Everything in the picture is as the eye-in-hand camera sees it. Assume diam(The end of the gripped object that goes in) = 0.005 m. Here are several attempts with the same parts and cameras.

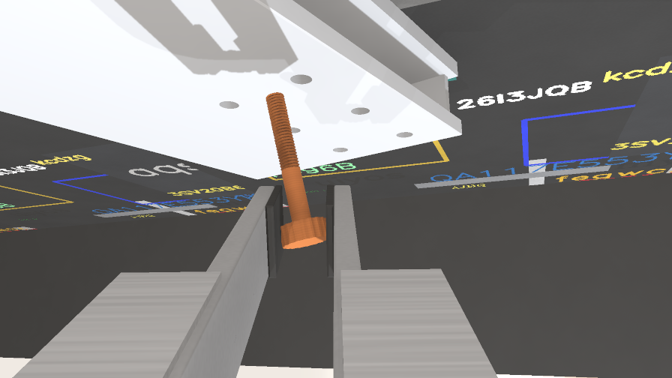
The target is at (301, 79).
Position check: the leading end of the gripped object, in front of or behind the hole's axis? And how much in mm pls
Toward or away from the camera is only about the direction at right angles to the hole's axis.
in front, 8.9 mm
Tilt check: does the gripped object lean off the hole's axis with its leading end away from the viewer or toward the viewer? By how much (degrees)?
away, 2.4°

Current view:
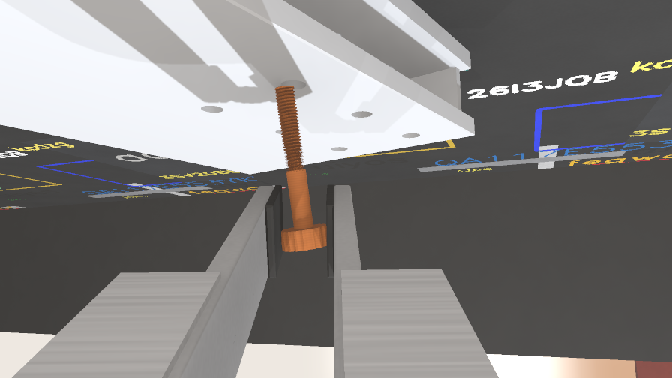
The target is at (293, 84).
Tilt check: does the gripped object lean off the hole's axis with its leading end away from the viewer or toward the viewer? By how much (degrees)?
toward, 10.1°

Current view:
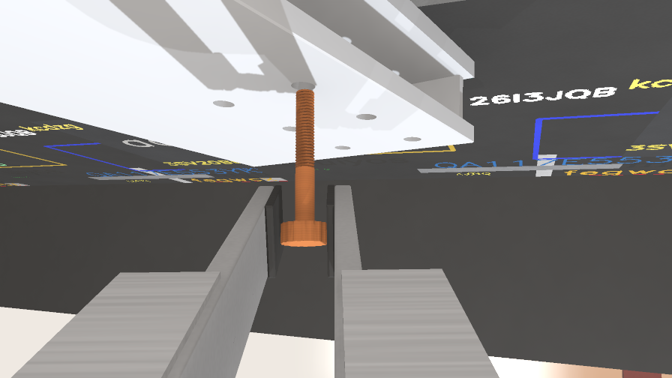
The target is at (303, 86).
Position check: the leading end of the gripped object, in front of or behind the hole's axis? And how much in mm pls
behind, 2.2 mm
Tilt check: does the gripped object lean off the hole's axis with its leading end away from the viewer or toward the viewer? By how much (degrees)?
away, 4.8°

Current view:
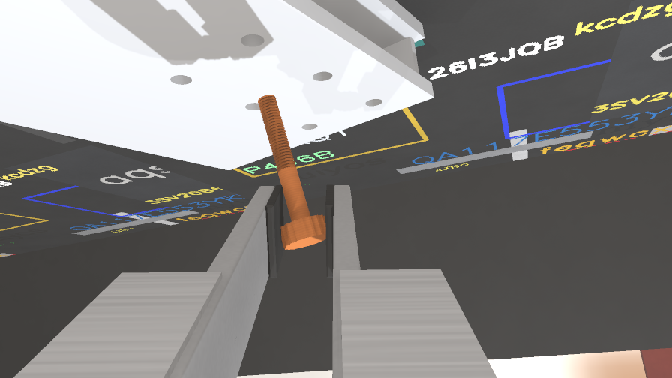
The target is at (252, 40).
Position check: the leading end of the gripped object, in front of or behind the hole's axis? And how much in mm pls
behind, 2.5 mm
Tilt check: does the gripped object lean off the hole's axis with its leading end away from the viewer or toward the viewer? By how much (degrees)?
away, 2.7°

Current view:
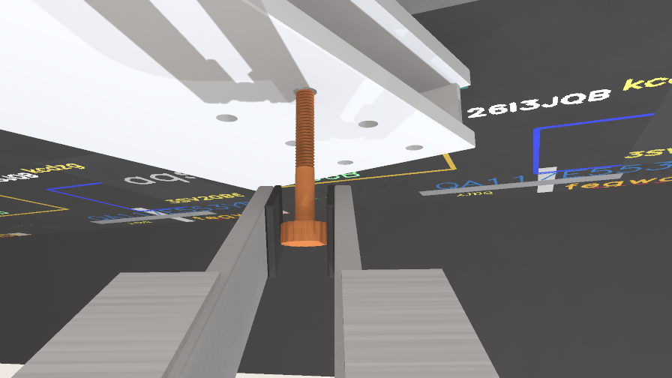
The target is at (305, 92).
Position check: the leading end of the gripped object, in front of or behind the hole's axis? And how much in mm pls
0.0 mm
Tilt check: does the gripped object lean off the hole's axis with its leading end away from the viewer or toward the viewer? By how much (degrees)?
0.0°
